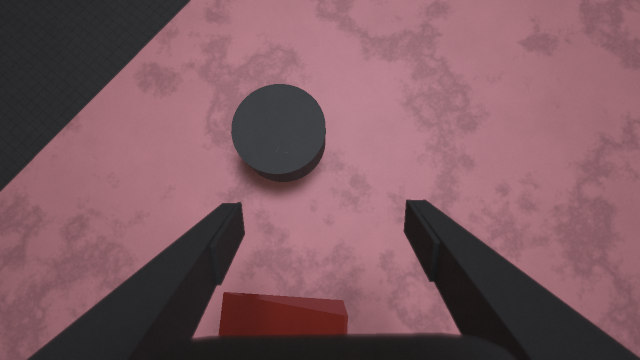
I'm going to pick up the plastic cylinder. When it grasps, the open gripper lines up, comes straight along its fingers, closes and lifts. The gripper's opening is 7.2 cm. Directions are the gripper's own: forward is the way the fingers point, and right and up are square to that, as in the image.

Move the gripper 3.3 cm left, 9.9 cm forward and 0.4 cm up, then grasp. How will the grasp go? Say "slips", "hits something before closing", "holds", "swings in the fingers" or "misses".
holds

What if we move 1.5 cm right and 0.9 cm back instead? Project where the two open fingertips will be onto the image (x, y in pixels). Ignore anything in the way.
(274, 227) and (446, 224)

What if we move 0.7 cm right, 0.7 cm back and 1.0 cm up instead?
(254, 204) and (428, 201)
